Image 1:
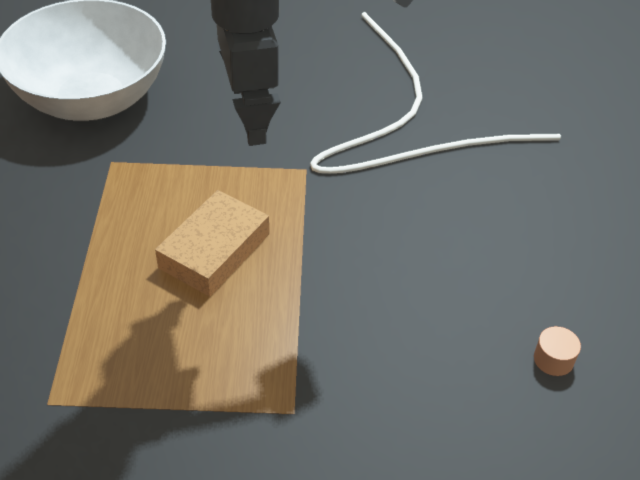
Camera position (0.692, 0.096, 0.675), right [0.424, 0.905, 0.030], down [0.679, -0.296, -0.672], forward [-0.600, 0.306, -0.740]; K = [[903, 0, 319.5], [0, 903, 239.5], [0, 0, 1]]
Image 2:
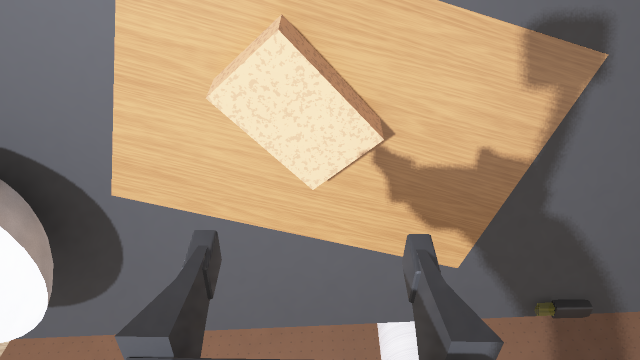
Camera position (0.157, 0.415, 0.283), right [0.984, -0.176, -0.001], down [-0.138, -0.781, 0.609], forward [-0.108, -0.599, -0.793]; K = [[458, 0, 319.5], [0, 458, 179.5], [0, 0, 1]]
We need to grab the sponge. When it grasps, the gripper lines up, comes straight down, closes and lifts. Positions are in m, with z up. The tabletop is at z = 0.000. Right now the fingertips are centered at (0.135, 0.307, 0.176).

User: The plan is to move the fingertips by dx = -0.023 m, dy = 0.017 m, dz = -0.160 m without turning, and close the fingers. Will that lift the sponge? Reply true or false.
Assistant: false

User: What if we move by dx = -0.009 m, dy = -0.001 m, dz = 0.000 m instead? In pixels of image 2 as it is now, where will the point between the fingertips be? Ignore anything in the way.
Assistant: (287, 252)

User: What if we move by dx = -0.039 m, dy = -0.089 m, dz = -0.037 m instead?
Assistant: (271, 322)
